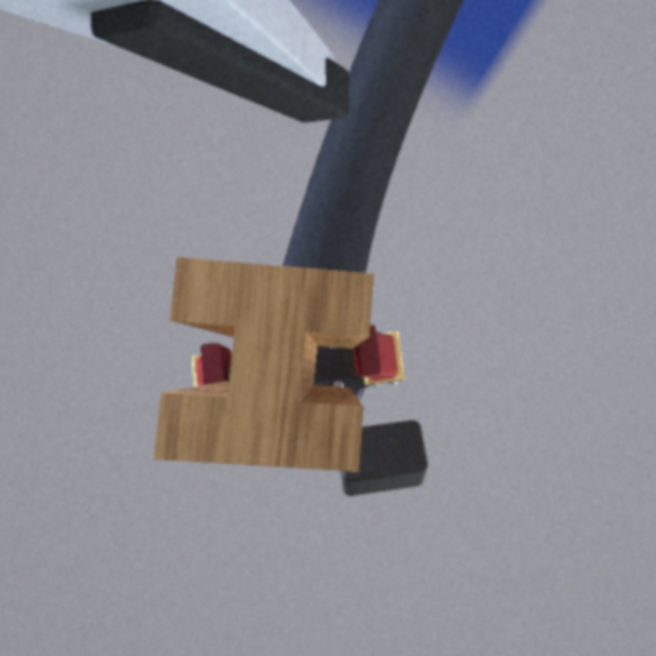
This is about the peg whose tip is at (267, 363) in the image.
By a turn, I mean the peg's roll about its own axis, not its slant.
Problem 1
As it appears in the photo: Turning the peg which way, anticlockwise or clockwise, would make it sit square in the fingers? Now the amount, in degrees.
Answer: Anticlockwise, 11 deg
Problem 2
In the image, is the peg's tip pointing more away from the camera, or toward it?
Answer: Toward
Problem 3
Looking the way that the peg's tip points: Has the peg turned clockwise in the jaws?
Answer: No
